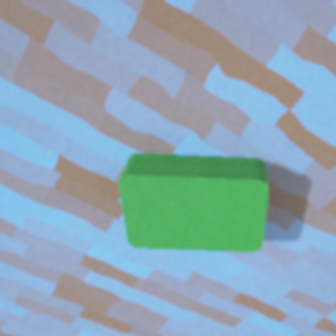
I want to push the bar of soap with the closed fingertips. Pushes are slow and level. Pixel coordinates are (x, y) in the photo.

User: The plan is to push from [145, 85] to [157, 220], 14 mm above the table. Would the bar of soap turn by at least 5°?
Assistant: Yes.

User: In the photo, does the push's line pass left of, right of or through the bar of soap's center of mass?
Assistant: Left of it

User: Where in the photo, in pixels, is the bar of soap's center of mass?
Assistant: [196, 204]

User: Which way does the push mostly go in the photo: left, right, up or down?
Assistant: down
